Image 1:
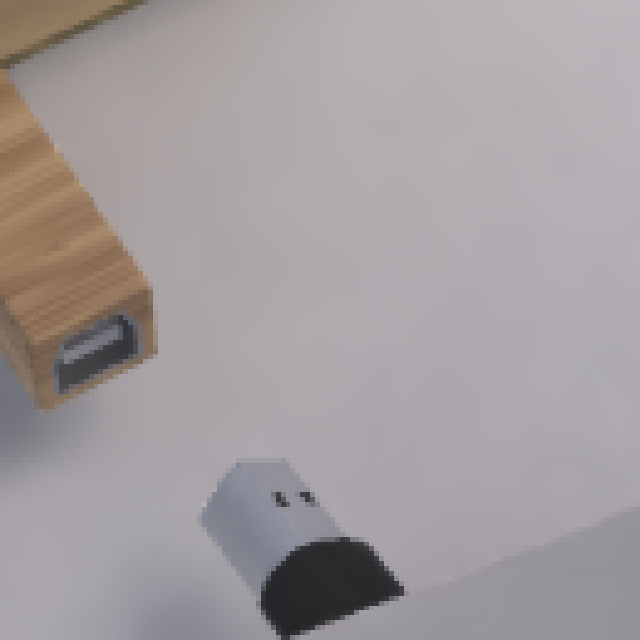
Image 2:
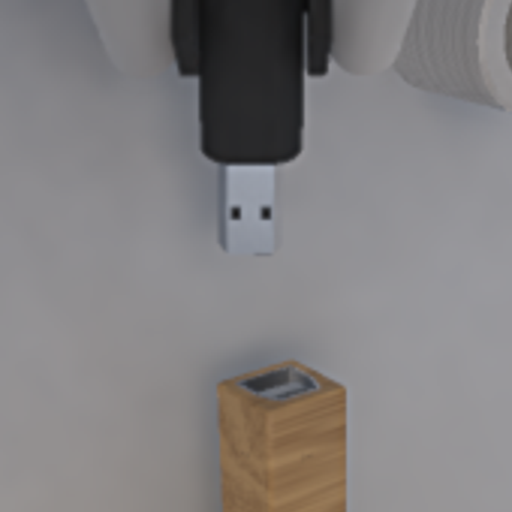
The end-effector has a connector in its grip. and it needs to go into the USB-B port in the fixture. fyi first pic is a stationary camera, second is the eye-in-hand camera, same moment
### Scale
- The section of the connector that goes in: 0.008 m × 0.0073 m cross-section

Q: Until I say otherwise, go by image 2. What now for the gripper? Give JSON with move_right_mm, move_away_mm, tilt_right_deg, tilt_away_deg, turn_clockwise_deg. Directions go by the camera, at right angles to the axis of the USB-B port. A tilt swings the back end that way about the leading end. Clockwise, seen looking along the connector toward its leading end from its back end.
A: {"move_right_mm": 3.5, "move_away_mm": 2.8, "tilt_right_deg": -2, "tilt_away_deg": 5, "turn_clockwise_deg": -36}
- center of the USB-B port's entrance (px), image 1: [95, 350]
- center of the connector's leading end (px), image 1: [245, 487]
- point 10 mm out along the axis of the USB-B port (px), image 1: [147, 426]
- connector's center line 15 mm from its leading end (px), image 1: [330, 598]
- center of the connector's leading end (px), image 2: [250, 244]
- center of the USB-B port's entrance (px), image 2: [281, 384]
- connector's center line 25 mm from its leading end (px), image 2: [251, 44]
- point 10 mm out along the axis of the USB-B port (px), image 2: [280, 314]
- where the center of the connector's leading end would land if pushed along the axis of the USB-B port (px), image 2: [255, 393]
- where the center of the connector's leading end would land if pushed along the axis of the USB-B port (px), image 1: [136, 328]

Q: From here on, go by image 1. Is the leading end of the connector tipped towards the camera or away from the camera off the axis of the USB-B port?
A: away

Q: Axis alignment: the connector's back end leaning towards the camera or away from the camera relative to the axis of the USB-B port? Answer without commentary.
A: towards
